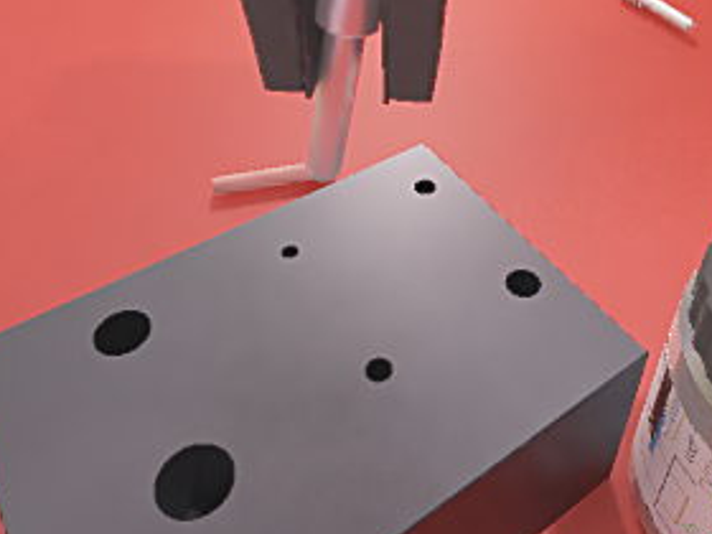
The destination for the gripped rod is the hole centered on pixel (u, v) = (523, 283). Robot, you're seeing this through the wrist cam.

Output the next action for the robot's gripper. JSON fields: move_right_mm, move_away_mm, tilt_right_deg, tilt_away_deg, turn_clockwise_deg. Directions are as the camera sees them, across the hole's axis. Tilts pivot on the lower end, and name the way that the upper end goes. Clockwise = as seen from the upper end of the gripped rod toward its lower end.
{"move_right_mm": 39.0, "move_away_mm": 8.5, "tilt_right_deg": -11, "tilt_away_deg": -6, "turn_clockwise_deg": 0}
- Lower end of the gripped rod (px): (321, 177)
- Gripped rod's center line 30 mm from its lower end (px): (347, 23)
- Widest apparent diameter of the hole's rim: 37 px
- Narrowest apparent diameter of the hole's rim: 28 px
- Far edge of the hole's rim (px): (521, 269)
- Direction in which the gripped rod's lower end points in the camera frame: [-0.22, 0.83, 0.51]
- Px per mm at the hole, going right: 4.7
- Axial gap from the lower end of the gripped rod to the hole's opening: 37.0 mm
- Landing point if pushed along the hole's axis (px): (334, 312)
